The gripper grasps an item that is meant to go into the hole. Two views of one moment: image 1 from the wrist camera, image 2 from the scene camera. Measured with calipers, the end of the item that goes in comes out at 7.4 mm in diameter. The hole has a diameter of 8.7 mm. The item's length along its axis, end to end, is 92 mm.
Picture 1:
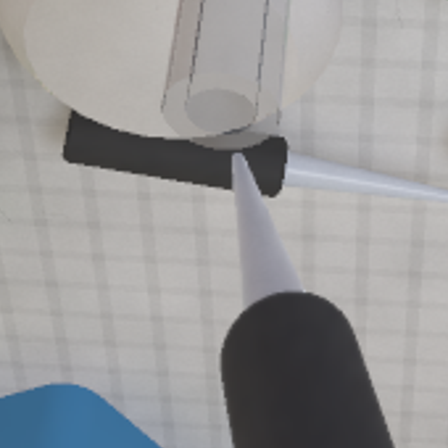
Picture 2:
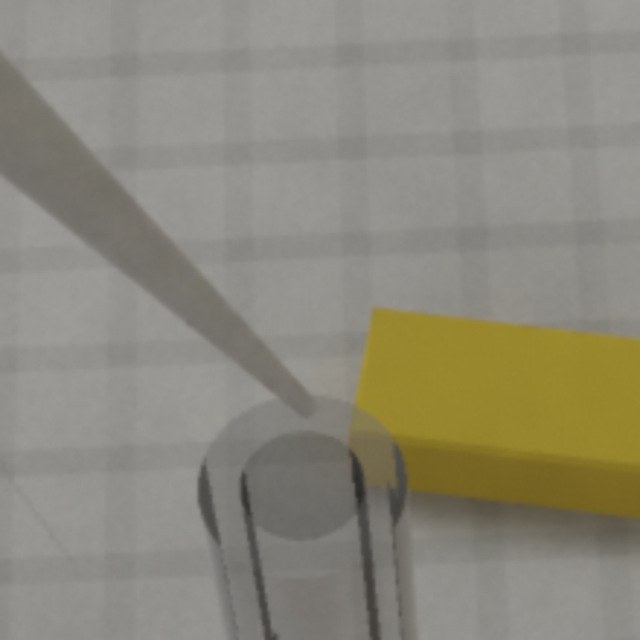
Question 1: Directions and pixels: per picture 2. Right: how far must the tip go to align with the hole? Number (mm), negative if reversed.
-1
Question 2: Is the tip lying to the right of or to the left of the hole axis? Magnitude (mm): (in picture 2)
1 mm right
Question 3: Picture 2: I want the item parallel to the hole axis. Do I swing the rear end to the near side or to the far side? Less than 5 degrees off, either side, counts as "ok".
near side
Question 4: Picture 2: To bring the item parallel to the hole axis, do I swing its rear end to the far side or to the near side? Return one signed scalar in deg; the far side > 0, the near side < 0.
-16
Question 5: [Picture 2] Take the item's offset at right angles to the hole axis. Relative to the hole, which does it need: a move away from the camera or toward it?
toward
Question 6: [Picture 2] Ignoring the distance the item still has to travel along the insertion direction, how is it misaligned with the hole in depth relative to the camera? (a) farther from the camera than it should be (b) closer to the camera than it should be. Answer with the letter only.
a
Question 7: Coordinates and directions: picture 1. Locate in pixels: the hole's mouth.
(220, 111)
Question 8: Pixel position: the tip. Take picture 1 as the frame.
(237, 158)
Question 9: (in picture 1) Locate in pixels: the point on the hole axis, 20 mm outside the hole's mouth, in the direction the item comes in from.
(201, 261)
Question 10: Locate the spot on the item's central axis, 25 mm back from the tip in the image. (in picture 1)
(261, 251)
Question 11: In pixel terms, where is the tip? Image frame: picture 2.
(310, 409)
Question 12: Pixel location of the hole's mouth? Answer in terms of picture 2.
(302, 485)
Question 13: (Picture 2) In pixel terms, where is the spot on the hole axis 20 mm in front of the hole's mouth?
(281, 332)
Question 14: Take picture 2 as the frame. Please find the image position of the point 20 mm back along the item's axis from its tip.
(125, 235)
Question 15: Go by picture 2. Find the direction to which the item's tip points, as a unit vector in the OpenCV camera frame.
[0.56, 0.54, 0.63]
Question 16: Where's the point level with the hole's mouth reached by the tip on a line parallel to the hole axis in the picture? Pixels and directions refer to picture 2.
(315, 451)
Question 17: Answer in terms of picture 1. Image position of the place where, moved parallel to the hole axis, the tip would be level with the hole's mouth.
(242, 118)
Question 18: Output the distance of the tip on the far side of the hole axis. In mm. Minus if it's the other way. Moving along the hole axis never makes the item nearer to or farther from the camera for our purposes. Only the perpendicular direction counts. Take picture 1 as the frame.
1
